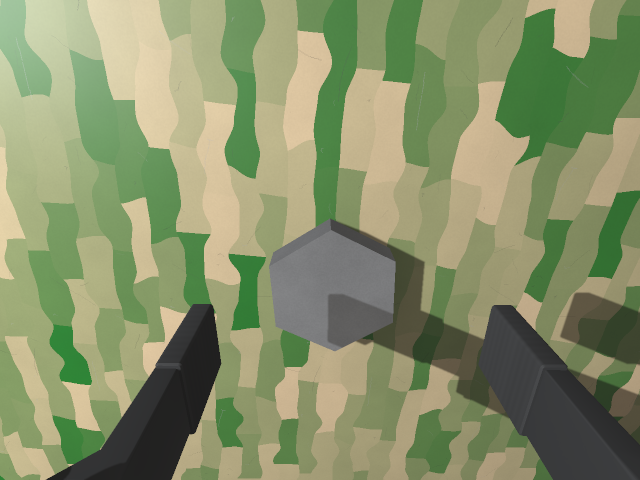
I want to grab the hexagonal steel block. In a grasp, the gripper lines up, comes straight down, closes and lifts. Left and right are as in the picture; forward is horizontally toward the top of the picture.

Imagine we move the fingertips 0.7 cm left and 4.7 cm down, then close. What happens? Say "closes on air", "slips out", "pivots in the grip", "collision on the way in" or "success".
success

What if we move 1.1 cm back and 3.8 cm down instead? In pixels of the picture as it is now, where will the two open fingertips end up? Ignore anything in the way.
[243, 302] and [444, 303]

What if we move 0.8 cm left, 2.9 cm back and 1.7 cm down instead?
[217, 364] and [434, 365]

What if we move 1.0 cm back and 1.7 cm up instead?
[206, 396] and [502, 397]

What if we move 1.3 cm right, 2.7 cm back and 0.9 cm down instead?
[262, 374] and [492, 375]
